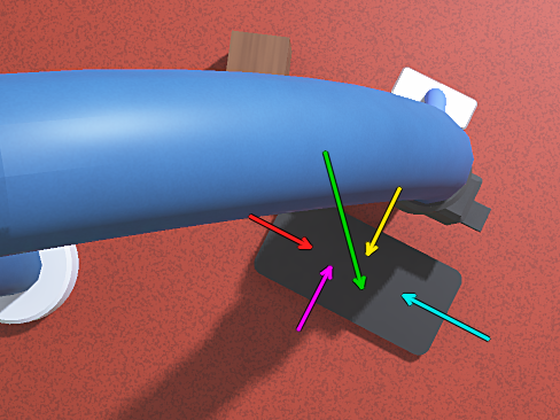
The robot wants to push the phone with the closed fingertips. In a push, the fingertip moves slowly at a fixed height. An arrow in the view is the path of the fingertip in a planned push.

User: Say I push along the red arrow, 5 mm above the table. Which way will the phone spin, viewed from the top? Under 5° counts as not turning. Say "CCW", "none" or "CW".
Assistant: none
